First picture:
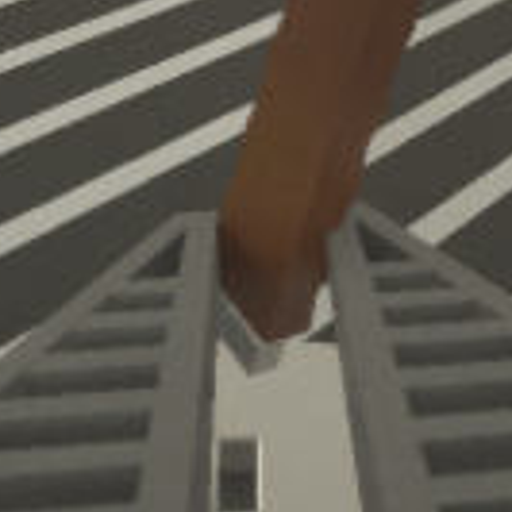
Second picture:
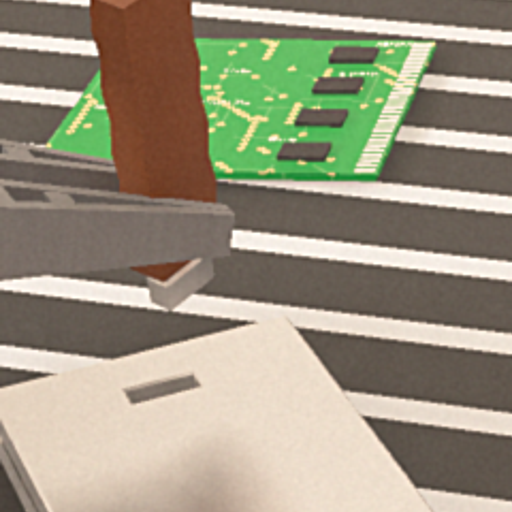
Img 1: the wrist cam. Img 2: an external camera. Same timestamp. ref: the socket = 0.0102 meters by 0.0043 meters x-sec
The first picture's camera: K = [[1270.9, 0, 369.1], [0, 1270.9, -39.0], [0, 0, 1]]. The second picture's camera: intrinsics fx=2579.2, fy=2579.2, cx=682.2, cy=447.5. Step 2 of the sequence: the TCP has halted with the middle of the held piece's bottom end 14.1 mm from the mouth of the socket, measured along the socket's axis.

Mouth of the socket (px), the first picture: (239, 473)
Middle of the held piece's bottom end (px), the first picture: (240, 344)
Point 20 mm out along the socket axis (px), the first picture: (253, 334)
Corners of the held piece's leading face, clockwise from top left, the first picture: (207, 321), (233, 314), (274, 368), (249, 377)
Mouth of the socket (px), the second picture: (163, 387)
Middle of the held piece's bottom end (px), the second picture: (182, 290)
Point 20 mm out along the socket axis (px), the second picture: (143, 265)
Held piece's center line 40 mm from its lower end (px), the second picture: (147, 51)
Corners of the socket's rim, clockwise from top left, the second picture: (124, 389), (193, 371), (202, 385), (133, 403)
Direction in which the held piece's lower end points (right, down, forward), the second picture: [-0.01, 0.75, 0.66]
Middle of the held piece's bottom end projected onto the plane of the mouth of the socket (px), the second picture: (196, 375)
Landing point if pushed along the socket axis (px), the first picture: (231, 438)
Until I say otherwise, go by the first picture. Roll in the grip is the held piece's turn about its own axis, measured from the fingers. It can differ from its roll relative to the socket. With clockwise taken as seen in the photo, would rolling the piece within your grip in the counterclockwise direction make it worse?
Yes
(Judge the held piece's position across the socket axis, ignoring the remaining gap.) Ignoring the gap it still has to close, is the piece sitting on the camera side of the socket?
No
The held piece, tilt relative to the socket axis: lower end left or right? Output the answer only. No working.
Left
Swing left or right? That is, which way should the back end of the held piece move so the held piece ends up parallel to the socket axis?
Left
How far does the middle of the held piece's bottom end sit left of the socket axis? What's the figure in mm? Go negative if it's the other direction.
1.3
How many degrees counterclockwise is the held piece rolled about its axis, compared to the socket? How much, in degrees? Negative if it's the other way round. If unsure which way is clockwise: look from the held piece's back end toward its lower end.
32
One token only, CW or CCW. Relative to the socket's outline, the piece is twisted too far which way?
CCW
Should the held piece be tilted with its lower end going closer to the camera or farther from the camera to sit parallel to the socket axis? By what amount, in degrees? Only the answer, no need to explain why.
Closer, 1 degree
